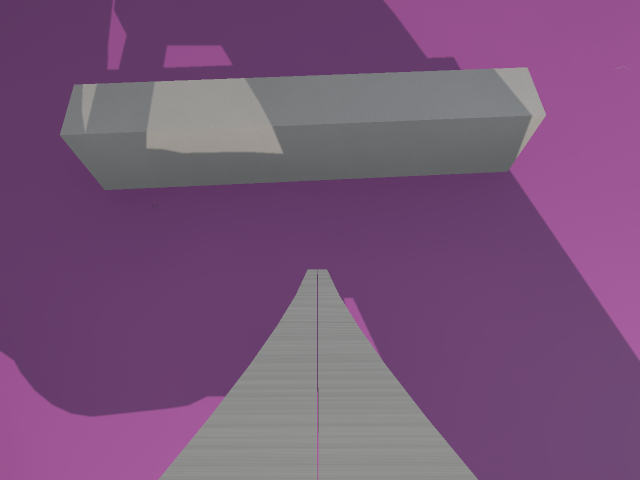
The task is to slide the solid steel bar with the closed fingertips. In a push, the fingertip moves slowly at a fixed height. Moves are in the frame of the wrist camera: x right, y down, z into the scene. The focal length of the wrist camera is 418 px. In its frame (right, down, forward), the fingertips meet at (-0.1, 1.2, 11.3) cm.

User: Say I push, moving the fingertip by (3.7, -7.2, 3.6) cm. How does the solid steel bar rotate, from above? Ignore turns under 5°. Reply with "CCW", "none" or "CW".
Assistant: CCW

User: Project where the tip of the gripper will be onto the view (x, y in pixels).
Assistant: (422, 72)

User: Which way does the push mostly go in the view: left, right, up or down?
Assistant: up

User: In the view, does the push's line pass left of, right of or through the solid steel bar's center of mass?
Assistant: Right of it

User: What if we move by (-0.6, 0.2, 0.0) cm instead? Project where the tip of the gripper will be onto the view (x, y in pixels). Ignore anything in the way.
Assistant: (294, 292)

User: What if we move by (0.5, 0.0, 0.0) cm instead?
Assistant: (336, 285)

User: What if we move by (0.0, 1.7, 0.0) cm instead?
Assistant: (317, 346)

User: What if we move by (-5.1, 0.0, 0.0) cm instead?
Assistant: (129, 285)

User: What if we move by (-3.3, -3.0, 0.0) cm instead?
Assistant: (194, 173)
